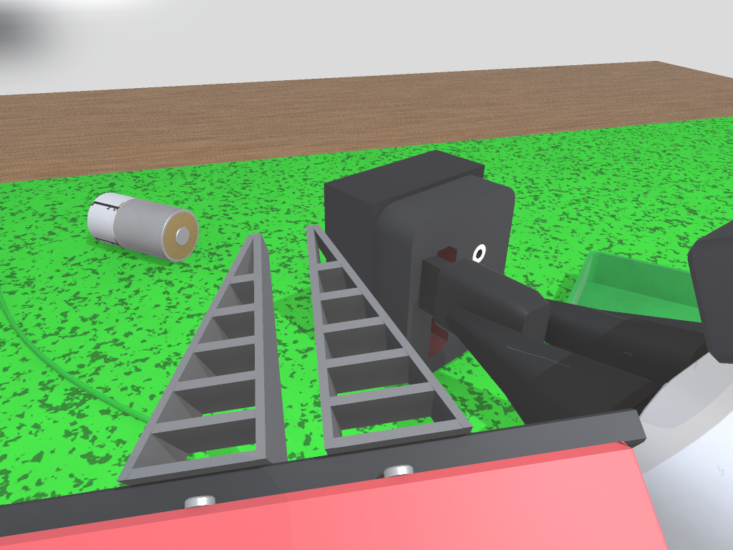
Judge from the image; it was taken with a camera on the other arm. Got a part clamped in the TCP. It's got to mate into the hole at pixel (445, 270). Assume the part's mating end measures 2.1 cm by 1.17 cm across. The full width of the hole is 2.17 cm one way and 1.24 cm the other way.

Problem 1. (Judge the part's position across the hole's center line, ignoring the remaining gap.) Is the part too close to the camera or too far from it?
Too close
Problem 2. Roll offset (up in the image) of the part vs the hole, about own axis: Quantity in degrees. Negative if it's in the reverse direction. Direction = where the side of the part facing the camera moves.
+3
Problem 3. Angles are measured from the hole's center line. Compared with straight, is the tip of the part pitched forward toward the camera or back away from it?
The tip is pitched back away from the camera.
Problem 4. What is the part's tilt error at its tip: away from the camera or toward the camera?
The tip is off by 5° away from the camera.
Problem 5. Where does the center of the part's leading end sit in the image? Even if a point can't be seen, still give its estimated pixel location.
(430, 279)
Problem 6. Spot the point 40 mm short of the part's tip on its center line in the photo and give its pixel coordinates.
(511, 323)
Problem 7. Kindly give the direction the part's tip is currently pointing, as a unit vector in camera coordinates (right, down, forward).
[-0.61, -0.37, 0.70]
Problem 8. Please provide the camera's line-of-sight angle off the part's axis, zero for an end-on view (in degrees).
52°
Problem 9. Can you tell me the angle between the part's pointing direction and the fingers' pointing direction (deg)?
0°
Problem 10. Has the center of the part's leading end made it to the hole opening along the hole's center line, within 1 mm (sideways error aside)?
yes
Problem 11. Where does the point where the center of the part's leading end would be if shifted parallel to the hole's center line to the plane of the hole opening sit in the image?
(429, 279)
